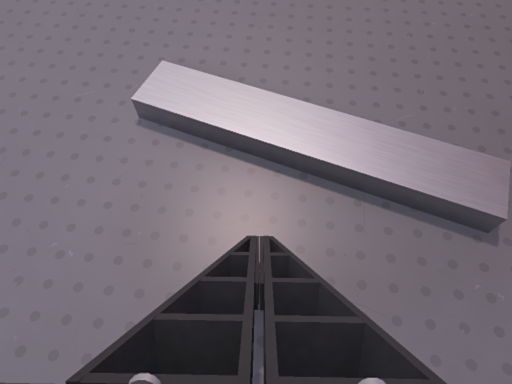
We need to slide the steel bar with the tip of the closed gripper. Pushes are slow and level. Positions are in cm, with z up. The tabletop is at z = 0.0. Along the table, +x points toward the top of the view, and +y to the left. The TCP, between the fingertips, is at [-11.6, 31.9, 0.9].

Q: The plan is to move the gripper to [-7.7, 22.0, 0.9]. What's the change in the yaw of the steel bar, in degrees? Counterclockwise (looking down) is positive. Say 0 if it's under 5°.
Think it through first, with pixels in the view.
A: The push goes from [259, 247] to [481, 164].
In the view, it goes mostly right.
The center of mass is at [307, 137].
The push's line passes below the center of mass.
Pushing right, below the center of mass, turns it counterclockwise.
Answer: 15
